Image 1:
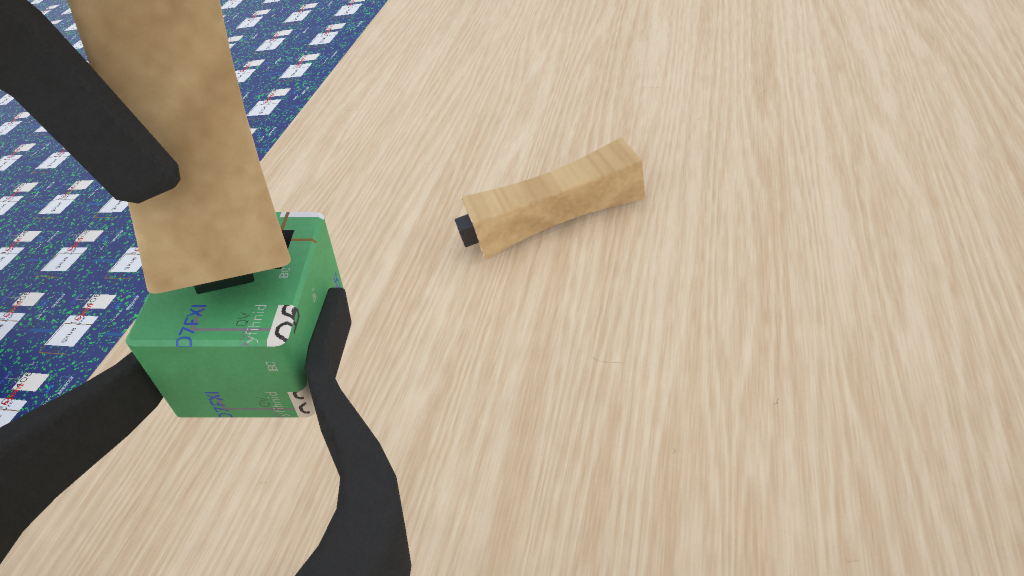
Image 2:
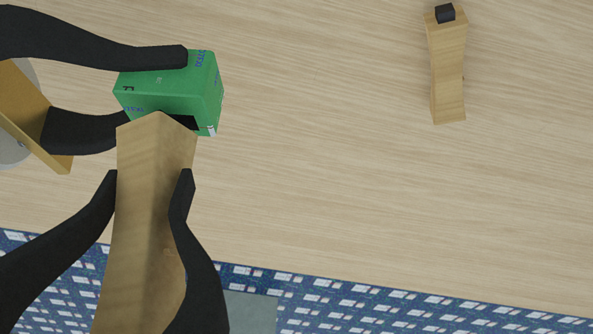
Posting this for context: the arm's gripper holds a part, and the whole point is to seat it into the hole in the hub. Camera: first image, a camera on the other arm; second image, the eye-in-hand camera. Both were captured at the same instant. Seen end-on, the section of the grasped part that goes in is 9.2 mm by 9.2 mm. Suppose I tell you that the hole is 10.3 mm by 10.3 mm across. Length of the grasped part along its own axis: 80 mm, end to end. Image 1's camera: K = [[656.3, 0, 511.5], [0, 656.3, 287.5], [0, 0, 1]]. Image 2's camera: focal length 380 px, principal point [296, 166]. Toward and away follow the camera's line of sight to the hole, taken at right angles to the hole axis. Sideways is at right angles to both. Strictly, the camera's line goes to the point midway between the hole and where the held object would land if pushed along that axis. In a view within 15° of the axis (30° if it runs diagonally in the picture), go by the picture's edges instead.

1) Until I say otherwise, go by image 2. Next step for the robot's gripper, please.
Swing the part's back end 10° to the left, pivoting on its tip. Turn it 26° clockwise, as seen from its back end. Move the part 8.8 mm to the right. Then guide it straight in.

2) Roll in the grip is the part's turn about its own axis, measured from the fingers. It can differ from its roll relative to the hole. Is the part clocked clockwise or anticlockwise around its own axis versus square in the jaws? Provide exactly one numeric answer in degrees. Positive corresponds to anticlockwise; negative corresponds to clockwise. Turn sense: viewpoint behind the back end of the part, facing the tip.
+26
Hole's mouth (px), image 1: [260, 248]
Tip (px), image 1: [222, 273]
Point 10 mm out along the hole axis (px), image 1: [243, 206]
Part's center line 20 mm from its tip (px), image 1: [194, 169]
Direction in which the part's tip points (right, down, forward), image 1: [-0.05, 0.79, 0.61]
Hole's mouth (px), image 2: [183, 122]
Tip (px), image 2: [159, 118]
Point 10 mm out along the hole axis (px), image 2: [177, 144]
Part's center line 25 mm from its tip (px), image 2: [154, 178]
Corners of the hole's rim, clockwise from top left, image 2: [166, 113], [193, 115], [199, 130], [174, 129]
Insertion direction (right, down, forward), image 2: [0.08, -0.88, 0.47]
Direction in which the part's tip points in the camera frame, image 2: [-0.08, -0.90, 0.43]
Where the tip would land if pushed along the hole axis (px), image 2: [160, 115]
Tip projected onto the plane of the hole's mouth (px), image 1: [225, 279]

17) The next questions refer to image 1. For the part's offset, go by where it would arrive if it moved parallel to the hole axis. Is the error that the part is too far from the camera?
No

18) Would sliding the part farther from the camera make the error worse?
No

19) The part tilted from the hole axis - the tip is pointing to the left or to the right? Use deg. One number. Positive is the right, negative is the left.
-7

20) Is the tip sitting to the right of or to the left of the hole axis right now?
Left

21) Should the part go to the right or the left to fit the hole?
It should go to the right.
